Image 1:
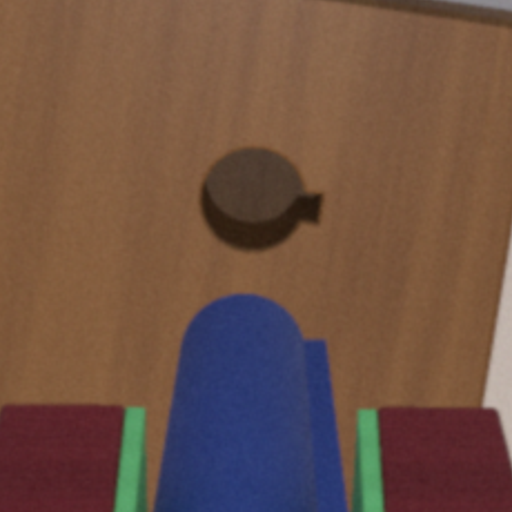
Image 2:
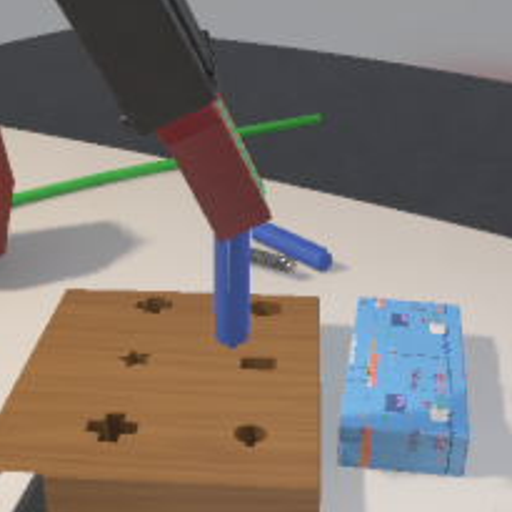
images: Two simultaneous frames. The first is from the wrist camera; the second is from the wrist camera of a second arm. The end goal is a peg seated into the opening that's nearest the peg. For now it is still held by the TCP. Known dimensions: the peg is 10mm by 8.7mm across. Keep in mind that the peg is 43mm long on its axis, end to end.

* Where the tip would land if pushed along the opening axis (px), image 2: (232, 432)
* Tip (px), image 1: (242, 353)
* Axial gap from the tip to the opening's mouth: 28.2 mm
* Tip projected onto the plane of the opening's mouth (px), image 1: (246, 256)
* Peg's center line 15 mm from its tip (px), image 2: (231, 283)
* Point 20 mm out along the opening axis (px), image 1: (251, 254)
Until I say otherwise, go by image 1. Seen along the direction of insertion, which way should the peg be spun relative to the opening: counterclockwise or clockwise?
It should be spun clockwise.
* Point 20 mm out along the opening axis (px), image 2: (251, 367)
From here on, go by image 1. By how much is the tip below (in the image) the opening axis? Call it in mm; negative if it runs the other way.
5.0
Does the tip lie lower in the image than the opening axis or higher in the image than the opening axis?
Lower
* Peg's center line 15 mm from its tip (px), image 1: (239, 426)
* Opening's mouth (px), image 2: (250, 433)
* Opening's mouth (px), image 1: (253, 199)
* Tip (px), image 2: (231, 338)
